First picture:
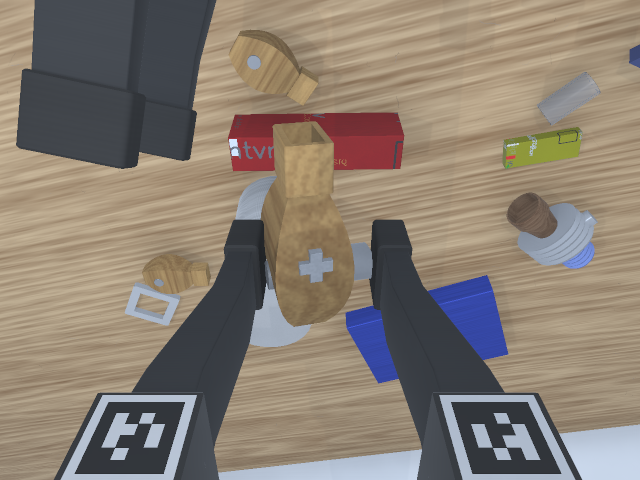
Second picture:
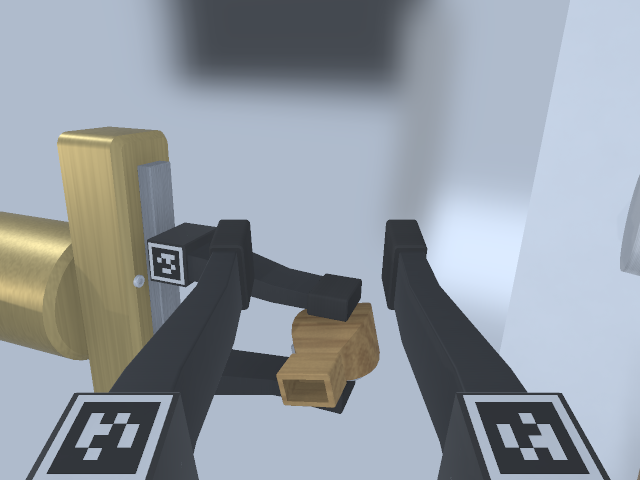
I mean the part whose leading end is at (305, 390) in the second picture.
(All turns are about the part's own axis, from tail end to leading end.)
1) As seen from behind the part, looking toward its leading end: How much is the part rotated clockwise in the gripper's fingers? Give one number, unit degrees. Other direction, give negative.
+14

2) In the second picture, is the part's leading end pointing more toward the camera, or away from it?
toward

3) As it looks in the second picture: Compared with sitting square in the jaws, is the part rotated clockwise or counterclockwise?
counterclockwise

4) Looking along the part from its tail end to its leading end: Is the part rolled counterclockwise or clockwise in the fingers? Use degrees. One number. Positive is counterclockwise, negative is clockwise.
-14
